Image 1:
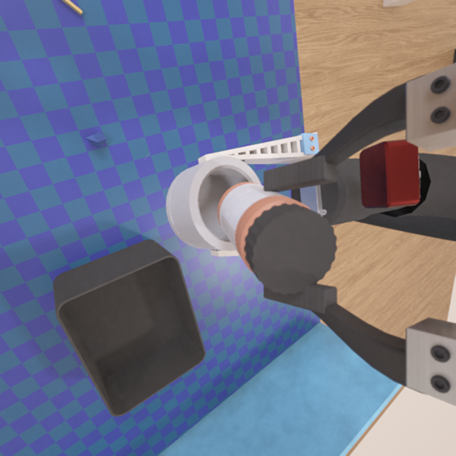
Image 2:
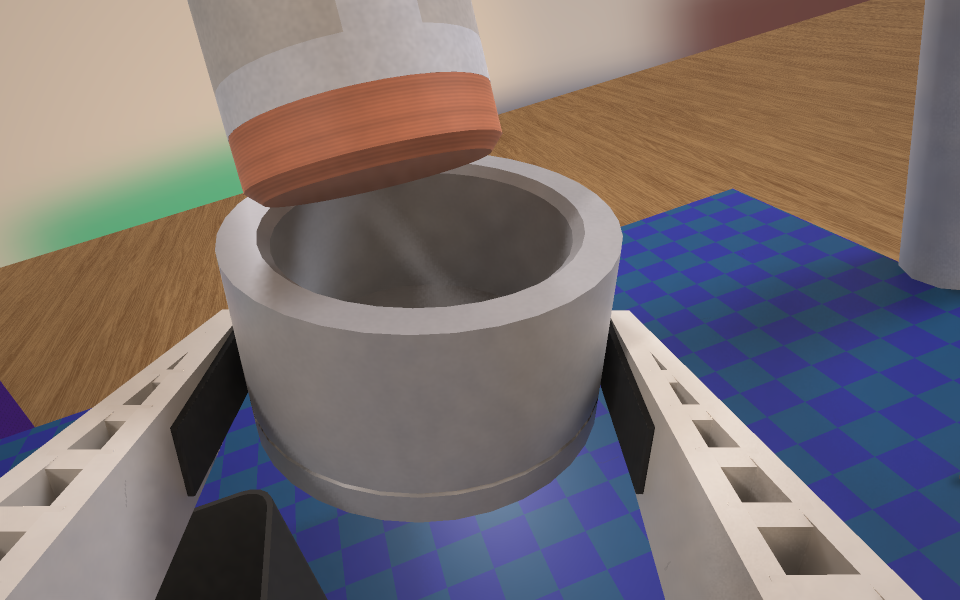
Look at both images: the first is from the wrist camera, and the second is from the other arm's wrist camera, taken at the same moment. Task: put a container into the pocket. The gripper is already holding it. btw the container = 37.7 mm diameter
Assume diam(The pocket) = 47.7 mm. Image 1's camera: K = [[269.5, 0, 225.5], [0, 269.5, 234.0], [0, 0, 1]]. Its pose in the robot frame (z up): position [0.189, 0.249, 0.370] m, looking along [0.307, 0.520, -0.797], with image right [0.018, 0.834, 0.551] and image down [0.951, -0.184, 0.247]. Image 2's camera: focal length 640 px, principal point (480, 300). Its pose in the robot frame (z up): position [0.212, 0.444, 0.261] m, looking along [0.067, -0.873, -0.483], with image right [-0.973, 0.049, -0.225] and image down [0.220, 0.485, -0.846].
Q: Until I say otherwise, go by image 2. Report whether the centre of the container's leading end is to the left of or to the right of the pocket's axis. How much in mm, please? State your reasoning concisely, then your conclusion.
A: Leading end at (380, 179), pocket at (423, 219)
Gap along the axis ≈ 8.5 mm
Pushed straight in, it lands at (383, 231)
Its miss has a component of 40.2 px to the left
Scale that way ≈ 6.44 px/mm
Offset = 40.2 / 6.44 = 6.2 mm
Answer: 6.2 mm left
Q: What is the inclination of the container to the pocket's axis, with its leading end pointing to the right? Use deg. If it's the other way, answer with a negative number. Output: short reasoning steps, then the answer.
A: Leading end at (380, 179)
20 mm back along its center line: (343, 40)
If it were straight, that would be at (369, 33)
The difference has a component of 30.2 px to the left
At about 7.47 px/mm, that's 30.2 / 7.47 = 4.0 mm
Its rear end leans asin(4.0 / 20) = 12° that way, so its leading end points to the right
Answer: 12
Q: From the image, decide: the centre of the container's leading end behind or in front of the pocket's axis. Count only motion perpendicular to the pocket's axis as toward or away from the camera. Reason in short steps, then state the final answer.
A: Image 2: leading end at (380, 179), pocket at (423, 219)
Image 1: leading end at (245, 210), pocket at (231, 203)
Let g be the gap along the axis, d the offset away from image 2's camera, and s the offset to the right in image 2
s ≈ -6.2 mm
In image 2 it looks 5.9 mm out along the axis: 0.9 g + 0.43 d + 0.01 s = 5.9
In image 1 it looks 8.5 mm out along the axis: 0.61 g - 0.79 d - 0.06 s = 8.5
Solving: g = 8.4 mm, d = -3.8 mm
Answer: in front
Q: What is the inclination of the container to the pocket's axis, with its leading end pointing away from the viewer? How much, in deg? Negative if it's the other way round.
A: -27
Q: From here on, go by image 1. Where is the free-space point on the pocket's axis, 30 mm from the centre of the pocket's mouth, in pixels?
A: (262, 198)
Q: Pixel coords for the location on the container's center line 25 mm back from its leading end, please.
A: (257, 221)
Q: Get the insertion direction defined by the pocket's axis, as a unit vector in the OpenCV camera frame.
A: [-0.59, 0.00, 0.81]
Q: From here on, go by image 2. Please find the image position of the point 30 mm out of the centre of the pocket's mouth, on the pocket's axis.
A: (416, 15)
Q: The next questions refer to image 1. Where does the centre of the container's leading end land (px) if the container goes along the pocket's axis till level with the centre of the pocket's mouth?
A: (237, 211)
